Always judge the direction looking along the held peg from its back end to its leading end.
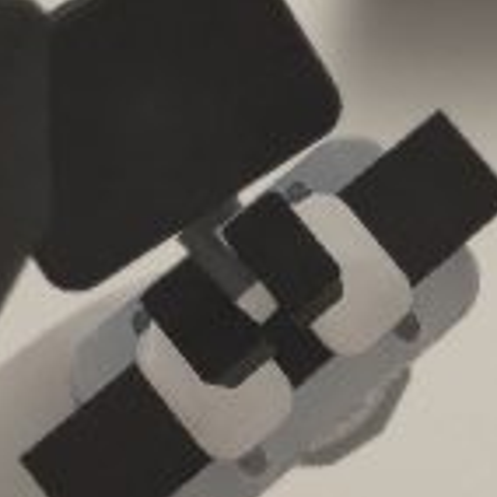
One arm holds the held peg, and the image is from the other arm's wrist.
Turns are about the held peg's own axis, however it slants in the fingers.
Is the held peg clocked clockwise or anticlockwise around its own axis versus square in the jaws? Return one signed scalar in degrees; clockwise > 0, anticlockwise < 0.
4

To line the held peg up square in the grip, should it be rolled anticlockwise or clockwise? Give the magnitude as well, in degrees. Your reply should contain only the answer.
4° anticlockwise

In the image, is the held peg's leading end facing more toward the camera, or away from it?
toward
